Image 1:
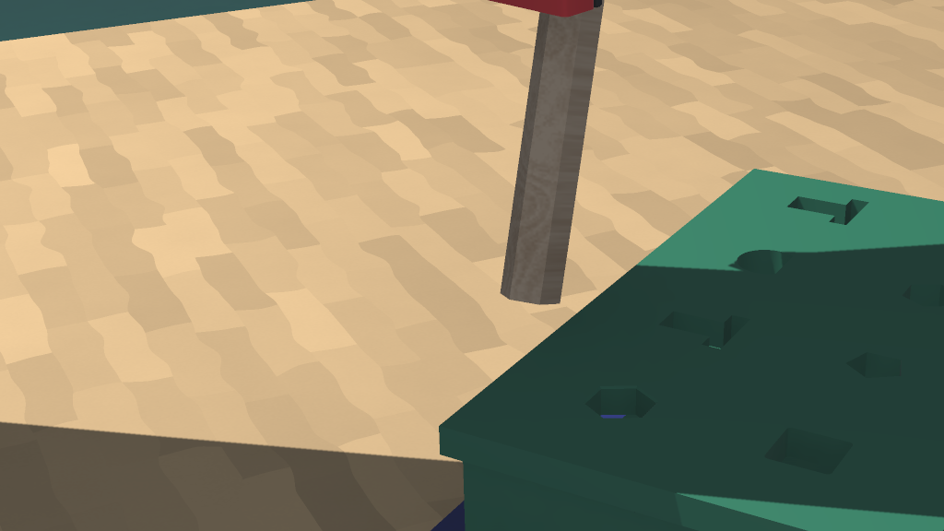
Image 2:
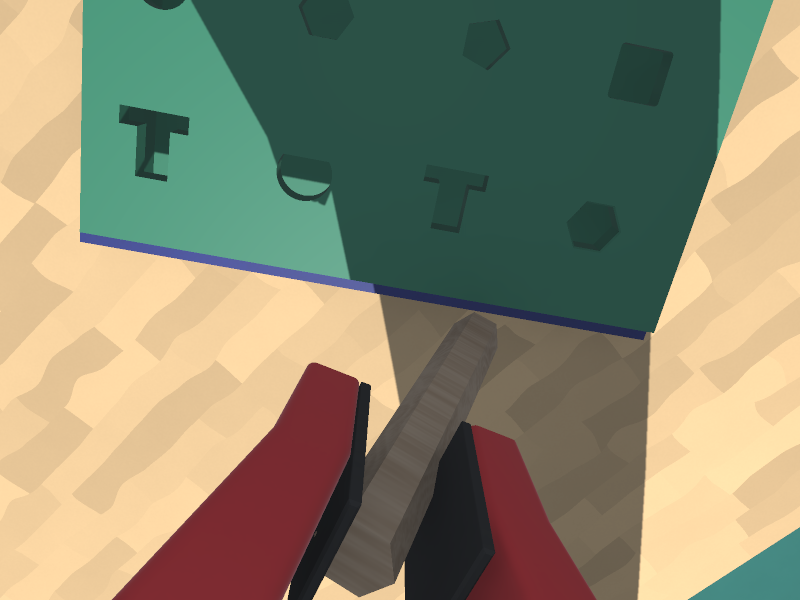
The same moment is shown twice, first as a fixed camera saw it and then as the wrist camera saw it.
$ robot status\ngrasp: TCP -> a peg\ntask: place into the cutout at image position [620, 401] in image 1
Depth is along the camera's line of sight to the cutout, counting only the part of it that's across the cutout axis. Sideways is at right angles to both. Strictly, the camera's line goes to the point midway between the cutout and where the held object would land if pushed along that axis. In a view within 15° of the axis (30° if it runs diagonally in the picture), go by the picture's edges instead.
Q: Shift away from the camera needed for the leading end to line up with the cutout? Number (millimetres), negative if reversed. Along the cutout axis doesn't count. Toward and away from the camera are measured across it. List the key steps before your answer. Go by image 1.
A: Image 1: leading end at [529, 298], cutout at [620, 401]
Image 2: leading end at [475, 335], cutout at [593, 227]
Let g be the gap along the axis, d the offset away from image 1's camera, and s the offset to the right in image 1
s ≈ -17.0 mm
In image 1 it looks 20.0 mm out along the axis: 0.88 g + 0.48 d + 0.02 s = 20.0
In image 2 it looks 38.1 mm across the axis (down is positive): 0.85 d - 0.52 s = 38.1
Solving: g = 4.3 mm, d = 34.4 mm
Answer: -34.4

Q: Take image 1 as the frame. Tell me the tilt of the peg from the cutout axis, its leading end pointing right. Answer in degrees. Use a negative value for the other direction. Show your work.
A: Leading end at [529, 298]
50 mm back along its center line: [566, 46]
If it were straight, that would be at [527, 54]
The difference has a component of 37.8 px right
At about 5.29 px/mm, that's 37.8 / 5.29 = 7.1 mm
Its rear end leans asin(7.1 / 50) = 8° that way, so its leading end points left
Answer: -8

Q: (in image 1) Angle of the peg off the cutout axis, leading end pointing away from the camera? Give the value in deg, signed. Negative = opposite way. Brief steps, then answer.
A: If it were straight, the peg would be seen about 65° from end-on
It's seen about 80° from end-on
Its rear end leans 80 - 65 = 15° away from the camera, so its leading end points toward the camera
Answer: -15

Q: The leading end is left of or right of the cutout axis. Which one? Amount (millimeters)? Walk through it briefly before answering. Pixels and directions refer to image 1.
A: Leading end at [529, 298], cutout at [620, 401]
Gap along the axis ≈ 4.2 mm
Pushed straight in, it lands at [530, 317]
Its miss has a component of 90.3 px left
Scale that way ≈ 5.3 px/mm
Offset = 90.3 / 5.3 = 17.0 mm
Answer: 17.0 mm left

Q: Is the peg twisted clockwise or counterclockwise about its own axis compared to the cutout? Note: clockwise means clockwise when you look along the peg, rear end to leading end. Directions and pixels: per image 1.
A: clockwise
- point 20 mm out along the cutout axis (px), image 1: [622, 300]
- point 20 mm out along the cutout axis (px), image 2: [620, 252]
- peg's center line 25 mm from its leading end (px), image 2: [453, 375]
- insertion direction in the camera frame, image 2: [0.00, -0.36, 0.93]
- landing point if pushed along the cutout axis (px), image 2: [474, 328]
